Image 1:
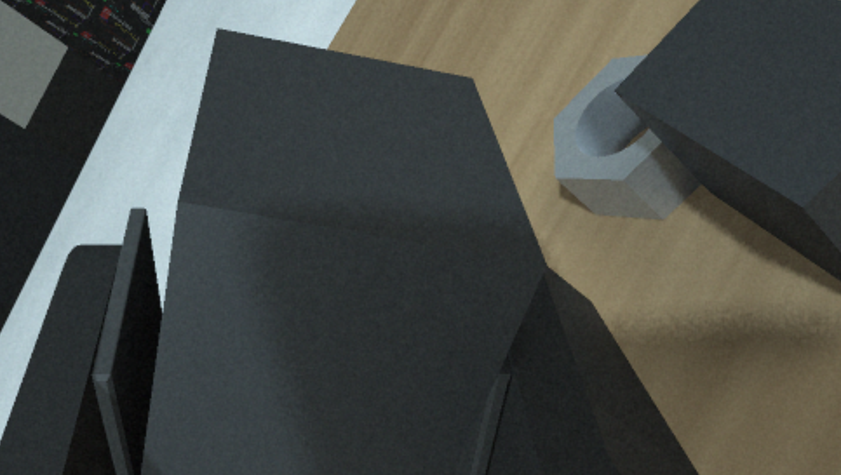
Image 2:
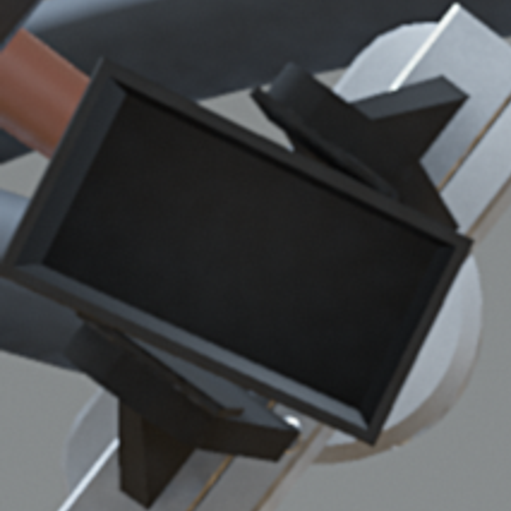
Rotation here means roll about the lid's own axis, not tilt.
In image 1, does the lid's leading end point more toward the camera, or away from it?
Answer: away

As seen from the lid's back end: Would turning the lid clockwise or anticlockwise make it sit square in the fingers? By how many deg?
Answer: anticlockwise, 11°

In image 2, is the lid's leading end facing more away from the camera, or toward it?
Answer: toward
